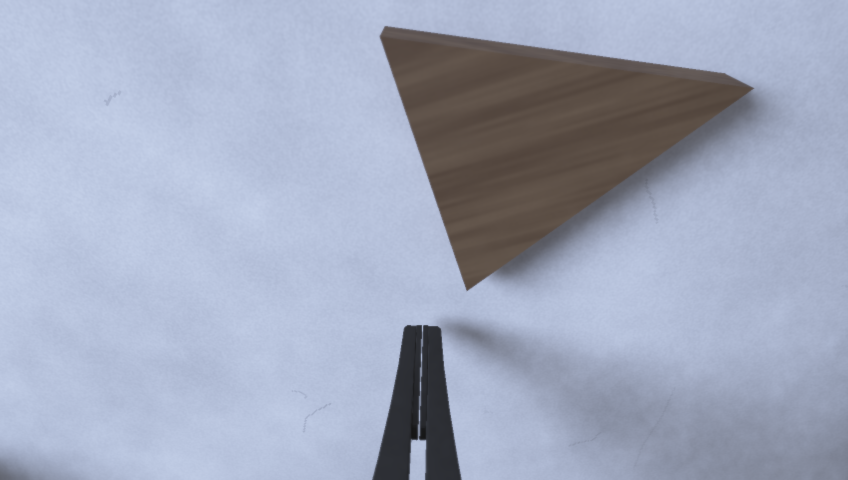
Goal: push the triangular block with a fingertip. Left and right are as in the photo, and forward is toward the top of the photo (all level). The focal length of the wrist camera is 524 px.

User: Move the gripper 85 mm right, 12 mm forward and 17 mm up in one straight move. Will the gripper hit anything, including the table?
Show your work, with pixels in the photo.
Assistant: Path of the gripper's tip: [422, 331] to [792, 344]
Height above the table: 8 mm to 25 mm
Nothing is in the way.
Answer: No.

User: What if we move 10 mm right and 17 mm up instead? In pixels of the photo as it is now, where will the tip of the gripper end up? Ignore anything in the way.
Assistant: [462, 380]
